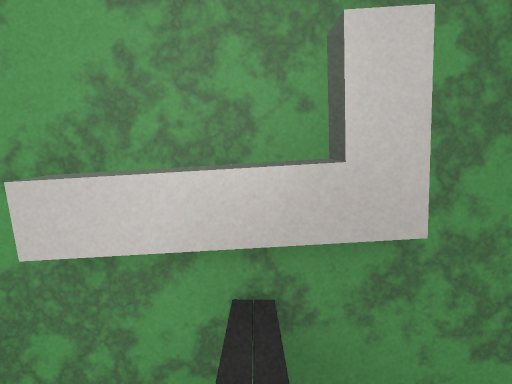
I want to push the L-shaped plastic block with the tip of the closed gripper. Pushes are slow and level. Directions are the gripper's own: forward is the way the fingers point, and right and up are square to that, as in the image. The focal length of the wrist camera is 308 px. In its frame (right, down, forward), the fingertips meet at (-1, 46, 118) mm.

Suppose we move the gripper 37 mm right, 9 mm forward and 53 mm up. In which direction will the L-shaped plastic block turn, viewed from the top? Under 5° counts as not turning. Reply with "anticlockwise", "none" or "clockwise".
anticlockwise

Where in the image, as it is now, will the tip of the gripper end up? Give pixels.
(359, 175)
